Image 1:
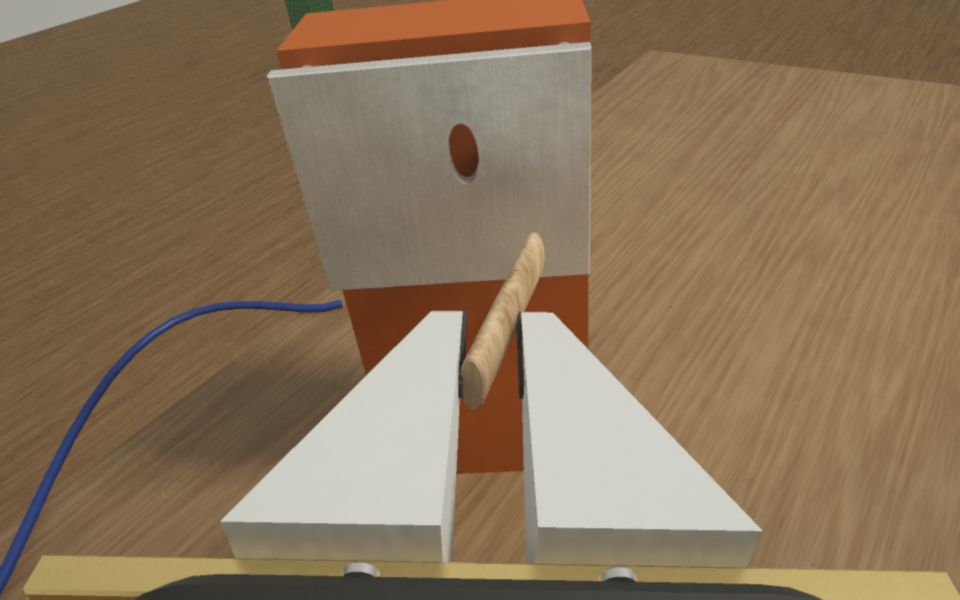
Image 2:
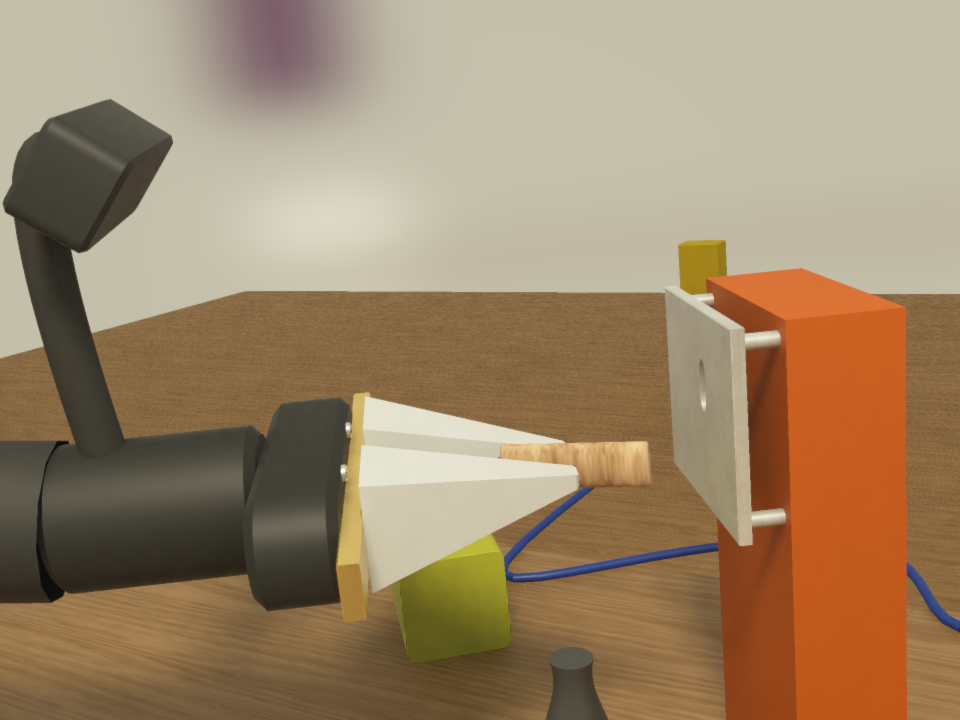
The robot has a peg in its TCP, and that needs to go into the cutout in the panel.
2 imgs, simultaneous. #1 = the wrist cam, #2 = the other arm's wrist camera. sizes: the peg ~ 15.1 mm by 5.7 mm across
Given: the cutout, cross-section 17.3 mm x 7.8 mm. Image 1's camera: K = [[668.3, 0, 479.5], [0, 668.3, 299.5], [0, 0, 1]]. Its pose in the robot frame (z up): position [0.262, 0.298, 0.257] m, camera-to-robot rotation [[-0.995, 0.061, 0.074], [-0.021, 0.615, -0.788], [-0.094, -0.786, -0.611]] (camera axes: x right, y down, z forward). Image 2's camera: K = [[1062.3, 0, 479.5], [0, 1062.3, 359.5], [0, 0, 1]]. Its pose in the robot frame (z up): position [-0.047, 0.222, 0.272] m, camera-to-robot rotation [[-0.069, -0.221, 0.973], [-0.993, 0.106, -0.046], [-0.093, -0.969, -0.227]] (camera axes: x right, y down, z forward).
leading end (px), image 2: (649, 464)
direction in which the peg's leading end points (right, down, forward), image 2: [0.97, -0.04, -0.26]
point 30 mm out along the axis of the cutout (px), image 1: (458, 213)
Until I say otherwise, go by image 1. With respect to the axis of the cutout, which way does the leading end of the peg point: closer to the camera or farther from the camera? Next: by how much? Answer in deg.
closer, 2 deg
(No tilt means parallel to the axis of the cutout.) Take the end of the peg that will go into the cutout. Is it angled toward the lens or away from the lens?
Toward the lens
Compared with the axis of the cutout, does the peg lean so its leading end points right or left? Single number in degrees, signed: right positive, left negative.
18
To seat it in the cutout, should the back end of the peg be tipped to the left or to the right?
right
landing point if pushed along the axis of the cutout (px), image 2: (719, 456)
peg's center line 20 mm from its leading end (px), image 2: (585, 465)
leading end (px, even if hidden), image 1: (533, 256)
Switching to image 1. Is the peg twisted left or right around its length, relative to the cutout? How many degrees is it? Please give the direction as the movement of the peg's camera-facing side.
right, 5 deg
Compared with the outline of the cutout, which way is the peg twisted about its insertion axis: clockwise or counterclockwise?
It's twisted clockwise.
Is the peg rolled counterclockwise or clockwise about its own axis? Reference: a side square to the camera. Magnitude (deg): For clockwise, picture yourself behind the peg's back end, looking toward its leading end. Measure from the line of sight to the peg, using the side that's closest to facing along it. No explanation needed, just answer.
counterclockwise, 18 deg
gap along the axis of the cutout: 22 mm
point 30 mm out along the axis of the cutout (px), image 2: (609, 395)
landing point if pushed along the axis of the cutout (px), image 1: (530, 211)
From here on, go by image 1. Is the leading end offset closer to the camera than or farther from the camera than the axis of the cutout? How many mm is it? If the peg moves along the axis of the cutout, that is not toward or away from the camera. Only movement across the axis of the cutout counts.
farther, 17 mm
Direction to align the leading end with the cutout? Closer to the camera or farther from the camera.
closer
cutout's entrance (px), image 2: (702, 385)
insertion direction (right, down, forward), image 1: [0.02, -0.62, 0.79]
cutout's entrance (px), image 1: (463, 154)
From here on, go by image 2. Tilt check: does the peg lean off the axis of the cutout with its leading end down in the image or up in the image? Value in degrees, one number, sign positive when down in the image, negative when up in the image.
5
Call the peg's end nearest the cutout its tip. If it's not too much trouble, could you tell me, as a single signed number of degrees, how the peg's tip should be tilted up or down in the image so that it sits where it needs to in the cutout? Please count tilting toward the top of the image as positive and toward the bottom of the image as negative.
+5°
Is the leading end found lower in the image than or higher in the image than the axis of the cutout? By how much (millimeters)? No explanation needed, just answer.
lower, 23 mm
